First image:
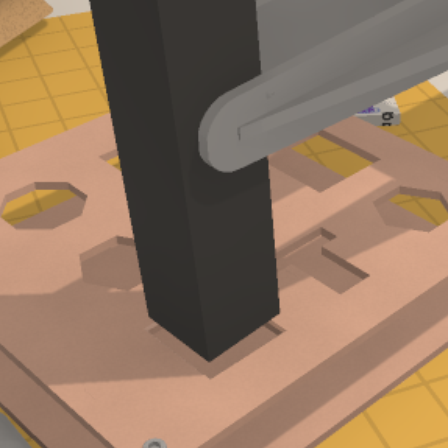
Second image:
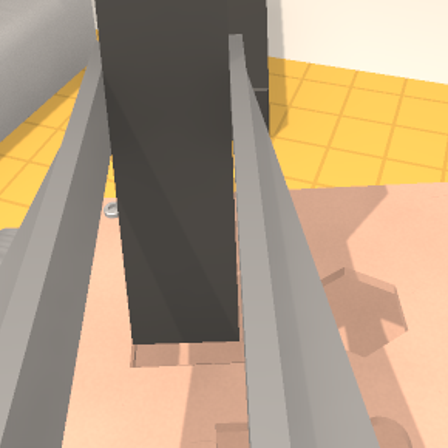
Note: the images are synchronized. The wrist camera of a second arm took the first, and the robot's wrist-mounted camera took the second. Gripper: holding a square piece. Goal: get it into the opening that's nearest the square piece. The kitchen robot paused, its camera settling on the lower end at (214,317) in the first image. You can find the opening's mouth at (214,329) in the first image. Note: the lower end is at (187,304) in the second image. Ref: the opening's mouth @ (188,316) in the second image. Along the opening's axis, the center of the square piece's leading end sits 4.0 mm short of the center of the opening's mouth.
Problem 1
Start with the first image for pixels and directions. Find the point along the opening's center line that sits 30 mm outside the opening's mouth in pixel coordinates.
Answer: (209,230)

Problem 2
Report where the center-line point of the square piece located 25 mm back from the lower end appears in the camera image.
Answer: (203,236)

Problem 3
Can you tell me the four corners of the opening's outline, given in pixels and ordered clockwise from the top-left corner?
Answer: (147,328), (219,287), (282,330), (209,377)

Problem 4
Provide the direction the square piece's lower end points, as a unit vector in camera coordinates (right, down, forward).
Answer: [0.06, 0.78, 0.62]

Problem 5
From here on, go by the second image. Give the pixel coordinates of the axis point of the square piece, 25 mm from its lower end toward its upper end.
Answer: (181,214)

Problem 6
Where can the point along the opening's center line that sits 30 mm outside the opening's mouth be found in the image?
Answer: (179,216)

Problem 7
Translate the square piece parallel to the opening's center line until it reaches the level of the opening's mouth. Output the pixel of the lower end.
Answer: (188,316)

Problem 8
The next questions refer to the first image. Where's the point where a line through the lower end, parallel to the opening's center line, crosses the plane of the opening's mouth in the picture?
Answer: (215,329)

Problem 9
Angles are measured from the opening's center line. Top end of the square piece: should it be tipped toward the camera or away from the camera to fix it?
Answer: away

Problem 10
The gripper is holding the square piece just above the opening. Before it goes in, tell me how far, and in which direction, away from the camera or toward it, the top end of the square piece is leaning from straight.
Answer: 2 degrees, toward the camera

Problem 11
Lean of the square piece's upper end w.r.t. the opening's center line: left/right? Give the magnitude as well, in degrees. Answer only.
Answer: 3° left

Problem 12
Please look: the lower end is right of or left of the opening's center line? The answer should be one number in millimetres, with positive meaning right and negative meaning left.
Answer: 0

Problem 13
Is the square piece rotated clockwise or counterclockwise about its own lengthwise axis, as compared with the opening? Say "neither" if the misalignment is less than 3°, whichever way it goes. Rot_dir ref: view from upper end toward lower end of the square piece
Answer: neither

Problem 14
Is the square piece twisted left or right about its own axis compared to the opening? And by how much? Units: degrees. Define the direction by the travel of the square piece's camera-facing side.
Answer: 0°
